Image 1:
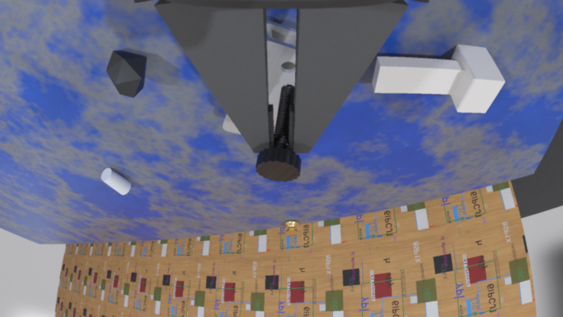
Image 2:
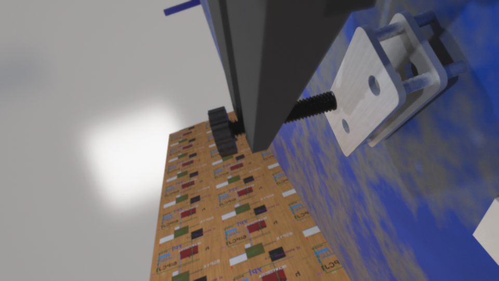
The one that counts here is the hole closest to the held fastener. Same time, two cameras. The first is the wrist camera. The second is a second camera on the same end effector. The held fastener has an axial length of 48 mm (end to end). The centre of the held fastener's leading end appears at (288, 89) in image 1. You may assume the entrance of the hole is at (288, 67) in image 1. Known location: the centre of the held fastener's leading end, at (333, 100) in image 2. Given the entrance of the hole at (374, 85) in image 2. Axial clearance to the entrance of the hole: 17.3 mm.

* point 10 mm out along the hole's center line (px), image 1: (288, 80)
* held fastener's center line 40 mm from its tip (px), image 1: (279, 156)
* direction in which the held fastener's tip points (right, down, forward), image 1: [0.11, -0.86, 0.49]
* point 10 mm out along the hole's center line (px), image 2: (350, 94)
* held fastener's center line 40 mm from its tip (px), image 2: (234, 128)
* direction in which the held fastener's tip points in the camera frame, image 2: [0.96, -0.28, -0.01]
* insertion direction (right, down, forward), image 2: [0.94, -0.34, 0.05]
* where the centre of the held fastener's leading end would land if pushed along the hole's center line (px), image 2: (374, 85)
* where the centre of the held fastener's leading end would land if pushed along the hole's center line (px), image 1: (288, 66)
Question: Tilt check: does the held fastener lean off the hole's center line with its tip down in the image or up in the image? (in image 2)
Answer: down
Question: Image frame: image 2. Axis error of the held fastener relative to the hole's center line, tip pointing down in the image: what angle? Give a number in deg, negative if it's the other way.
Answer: 4
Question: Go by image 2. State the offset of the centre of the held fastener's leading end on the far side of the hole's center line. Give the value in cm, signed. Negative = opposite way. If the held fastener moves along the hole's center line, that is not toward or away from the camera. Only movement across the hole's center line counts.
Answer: -0.06
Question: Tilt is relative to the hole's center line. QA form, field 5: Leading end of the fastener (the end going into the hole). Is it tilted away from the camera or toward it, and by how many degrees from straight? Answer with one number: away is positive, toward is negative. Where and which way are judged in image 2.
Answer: -4°
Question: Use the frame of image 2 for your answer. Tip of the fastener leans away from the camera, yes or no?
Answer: No
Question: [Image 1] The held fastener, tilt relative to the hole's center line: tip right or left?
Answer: right
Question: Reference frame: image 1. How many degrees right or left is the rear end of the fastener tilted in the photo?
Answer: 5° left.
